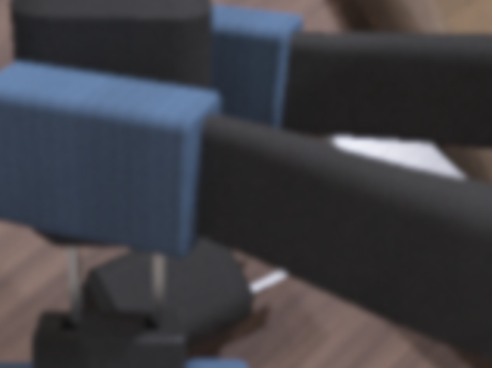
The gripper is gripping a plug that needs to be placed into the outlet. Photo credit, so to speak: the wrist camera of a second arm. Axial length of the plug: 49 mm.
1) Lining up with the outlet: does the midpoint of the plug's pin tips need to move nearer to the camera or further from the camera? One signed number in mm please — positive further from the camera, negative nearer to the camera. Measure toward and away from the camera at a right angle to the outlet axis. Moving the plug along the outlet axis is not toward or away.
-2
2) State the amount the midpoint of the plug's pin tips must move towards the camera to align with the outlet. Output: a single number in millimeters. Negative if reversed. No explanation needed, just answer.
2
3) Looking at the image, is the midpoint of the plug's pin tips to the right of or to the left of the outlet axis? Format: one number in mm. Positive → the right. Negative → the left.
1
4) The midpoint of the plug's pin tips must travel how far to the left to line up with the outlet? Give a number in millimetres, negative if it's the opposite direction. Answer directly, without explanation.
1
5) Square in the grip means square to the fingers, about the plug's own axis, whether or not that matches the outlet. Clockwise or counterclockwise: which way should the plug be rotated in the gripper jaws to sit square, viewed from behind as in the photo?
Clockwise
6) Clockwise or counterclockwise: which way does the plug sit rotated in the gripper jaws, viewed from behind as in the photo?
Counterclockwise
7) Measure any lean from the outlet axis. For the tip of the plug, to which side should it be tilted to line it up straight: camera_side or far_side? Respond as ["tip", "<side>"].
["tip", "camera_side"]
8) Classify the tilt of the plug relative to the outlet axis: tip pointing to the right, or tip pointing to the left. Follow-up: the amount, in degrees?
0.1° left
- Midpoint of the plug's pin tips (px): (117, 313)
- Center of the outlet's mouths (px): (109, 323)
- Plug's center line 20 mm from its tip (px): (115, 195)
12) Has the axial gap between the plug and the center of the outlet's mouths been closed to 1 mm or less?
Yes
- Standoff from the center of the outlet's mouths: 1 mm
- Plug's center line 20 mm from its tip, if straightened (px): (114, 183)
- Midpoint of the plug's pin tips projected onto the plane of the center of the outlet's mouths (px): (117, 318)
